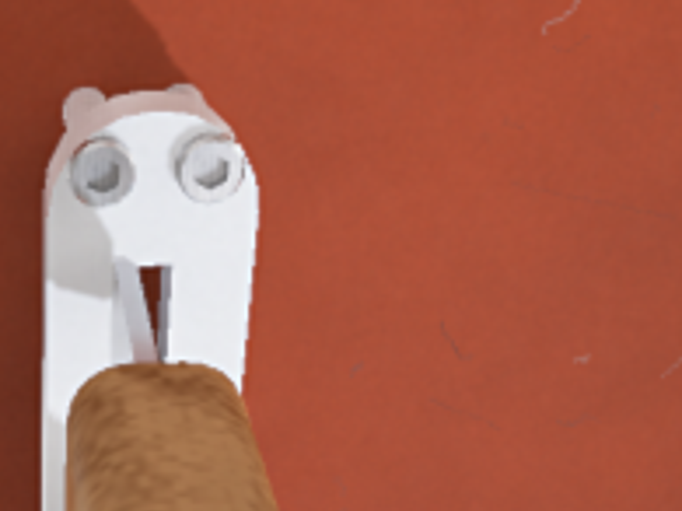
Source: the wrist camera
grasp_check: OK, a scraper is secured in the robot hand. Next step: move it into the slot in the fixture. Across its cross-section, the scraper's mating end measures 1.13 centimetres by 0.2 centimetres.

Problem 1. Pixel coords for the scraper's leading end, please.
[116, 284]
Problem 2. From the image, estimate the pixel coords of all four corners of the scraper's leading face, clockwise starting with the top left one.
[113, 255], [123, 255], [120, 313], [110, 313]
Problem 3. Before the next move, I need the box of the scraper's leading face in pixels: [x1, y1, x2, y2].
[110, 255, 123, 313]
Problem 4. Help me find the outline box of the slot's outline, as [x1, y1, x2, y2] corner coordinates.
[133, 264, 172, 376]
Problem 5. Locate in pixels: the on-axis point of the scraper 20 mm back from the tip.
[134, 375]
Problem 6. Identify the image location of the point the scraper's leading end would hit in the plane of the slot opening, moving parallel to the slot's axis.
[115, 278]
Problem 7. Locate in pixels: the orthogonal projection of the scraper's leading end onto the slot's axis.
[154, 328]
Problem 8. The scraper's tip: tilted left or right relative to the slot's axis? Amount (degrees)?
1.3° right
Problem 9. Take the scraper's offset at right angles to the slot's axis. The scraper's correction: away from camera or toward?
Away from the camera.
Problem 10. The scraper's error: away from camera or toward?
Toward the camera.
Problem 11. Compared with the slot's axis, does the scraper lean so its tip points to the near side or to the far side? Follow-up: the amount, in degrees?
0.9° to the near side
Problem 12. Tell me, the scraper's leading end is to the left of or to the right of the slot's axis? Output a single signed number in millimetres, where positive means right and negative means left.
-3
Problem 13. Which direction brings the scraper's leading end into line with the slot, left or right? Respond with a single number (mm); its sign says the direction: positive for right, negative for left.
+3
